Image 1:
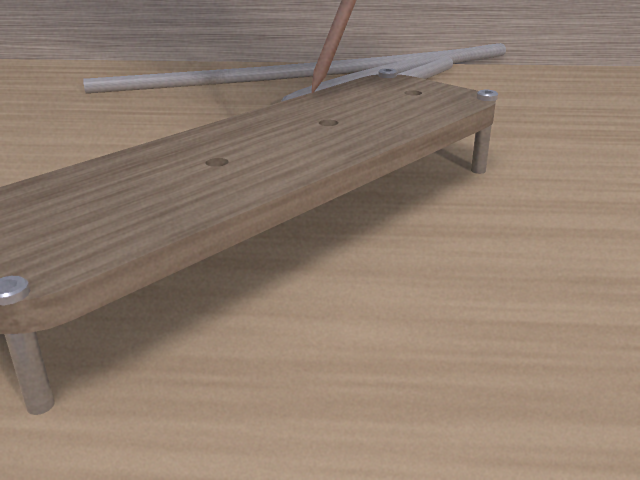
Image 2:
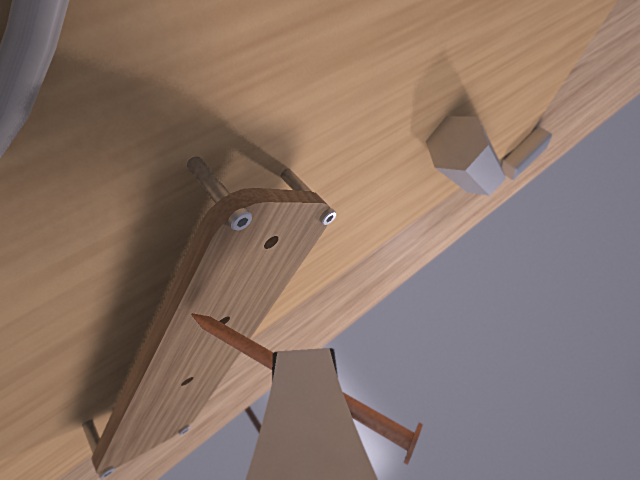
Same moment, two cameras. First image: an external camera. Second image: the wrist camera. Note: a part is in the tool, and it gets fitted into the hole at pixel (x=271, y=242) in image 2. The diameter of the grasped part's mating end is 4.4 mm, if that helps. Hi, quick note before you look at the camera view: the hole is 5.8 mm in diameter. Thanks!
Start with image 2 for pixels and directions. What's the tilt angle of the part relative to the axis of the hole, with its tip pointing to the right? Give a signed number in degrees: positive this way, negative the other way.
-23
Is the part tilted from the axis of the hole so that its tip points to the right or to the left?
Left
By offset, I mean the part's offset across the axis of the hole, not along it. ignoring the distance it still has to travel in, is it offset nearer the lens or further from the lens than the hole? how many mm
further from the lens, 5.2 mm
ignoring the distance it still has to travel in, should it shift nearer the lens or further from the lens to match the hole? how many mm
nearer the lens, 5.2 mm
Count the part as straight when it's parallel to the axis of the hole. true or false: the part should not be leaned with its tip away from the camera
true
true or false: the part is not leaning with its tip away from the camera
false
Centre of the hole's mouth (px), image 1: x=413, y=92
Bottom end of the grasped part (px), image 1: x=312, y=92
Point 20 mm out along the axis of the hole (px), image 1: x=417, y=30
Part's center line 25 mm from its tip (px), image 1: x=342, y=17
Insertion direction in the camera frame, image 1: [0.01, 0.88, 0.48]
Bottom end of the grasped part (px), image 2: x=191, y=314
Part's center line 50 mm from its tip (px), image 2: x=328, y=393
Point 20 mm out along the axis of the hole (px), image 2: x=308, y=286
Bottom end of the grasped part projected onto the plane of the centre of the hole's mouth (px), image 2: x=189, y=309
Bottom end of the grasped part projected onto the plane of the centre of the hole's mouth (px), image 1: x=312, y=98
